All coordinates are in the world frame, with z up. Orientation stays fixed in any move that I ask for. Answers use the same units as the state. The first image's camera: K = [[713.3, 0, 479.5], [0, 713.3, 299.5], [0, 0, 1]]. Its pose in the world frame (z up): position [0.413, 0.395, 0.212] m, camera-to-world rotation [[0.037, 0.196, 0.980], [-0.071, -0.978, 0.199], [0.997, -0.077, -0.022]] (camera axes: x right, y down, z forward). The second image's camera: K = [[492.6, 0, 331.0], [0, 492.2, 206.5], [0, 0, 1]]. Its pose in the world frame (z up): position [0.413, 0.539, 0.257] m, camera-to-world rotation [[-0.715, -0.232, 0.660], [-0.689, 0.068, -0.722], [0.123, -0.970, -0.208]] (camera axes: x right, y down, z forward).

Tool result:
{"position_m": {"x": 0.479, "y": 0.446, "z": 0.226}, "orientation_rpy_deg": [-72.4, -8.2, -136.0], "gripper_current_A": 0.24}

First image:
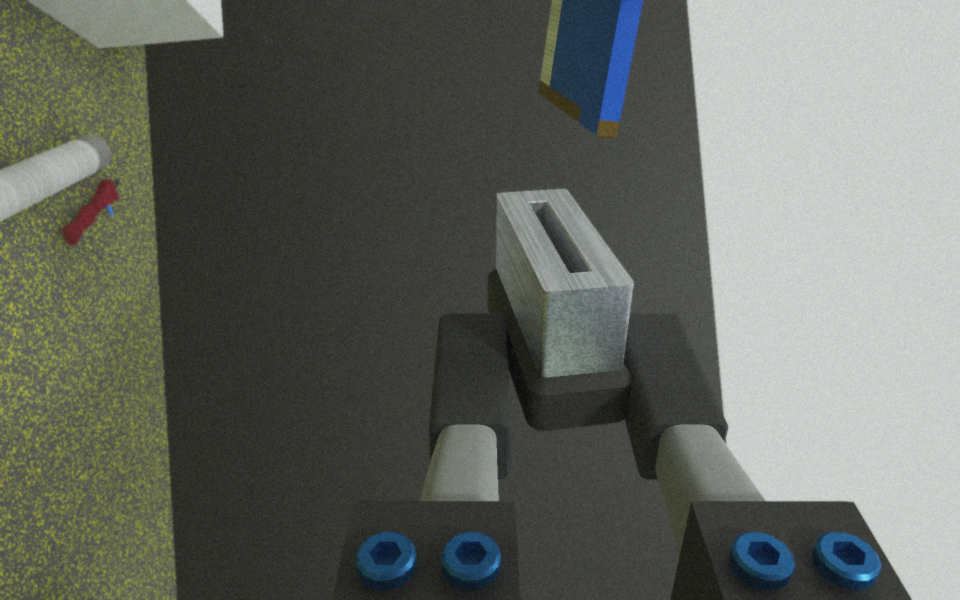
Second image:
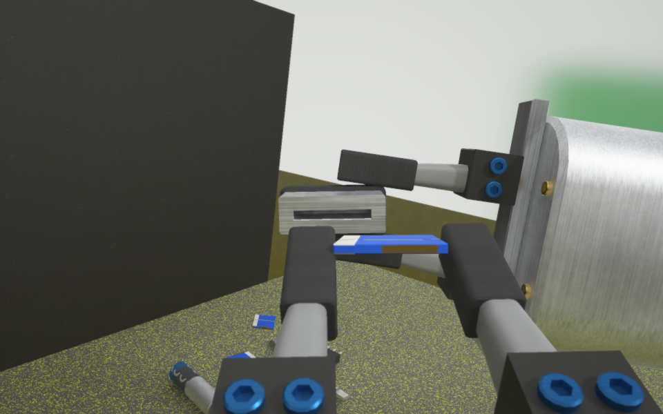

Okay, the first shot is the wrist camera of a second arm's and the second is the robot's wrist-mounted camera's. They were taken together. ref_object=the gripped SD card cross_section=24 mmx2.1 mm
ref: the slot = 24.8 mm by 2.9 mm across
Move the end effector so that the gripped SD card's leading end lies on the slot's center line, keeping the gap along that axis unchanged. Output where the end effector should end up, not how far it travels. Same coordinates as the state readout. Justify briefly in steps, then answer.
Now at {"x": 0.479, "y": 0.446, "z": 0.226}
Move by {"x": 0.012, "y": 0.011, "z": 0.001}
x: 0.479 + 0.012 = 0.491
y: 0.446 + 0.011 = 0.457
z: 0.226 + 0.001 = 0.227
=> {"x": 0.491, "y": 0.457, "z": 0.227}
